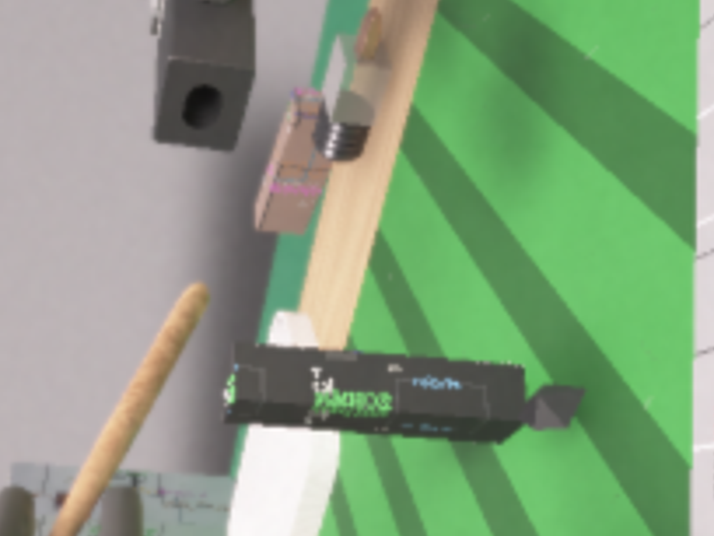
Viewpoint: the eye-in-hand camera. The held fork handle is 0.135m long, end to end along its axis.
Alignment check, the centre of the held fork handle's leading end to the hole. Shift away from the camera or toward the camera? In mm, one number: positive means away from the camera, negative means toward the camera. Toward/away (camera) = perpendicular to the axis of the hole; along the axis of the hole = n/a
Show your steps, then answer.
Leading end at [198, 292], hole at [202, 107]
Gap along the axis ≈ 54.2 mm
Pushed straight in, it lands at [201, 121]
Its miss has a component of 13.9 px away from the camera
Scale that way ≈ 3.42 px/mm
Offset = 13.9 / 3.42 = 4.1 mm
Answer: -4.1
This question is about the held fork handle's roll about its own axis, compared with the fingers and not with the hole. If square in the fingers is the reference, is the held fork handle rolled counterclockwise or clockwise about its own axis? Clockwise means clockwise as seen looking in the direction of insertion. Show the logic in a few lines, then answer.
Across its leading end, its midline runs from [192, 288] to [205, 296]
Square in the fingers, that would run from [191, 290] to [206, 294]
So it's rolled about 27° clockwise
Answer: clockwise
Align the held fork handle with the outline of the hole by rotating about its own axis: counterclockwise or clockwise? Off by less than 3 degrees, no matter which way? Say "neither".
counterclockwise
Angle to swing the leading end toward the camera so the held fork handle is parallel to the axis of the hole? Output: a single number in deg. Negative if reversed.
12
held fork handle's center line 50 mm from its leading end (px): [110, 451]
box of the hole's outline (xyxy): [182, 84, 222, 129]
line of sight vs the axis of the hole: 39 degrees
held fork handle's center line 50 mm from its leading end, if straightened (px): [195, 495]
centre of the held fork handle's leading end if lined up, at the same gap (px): [200, 279]
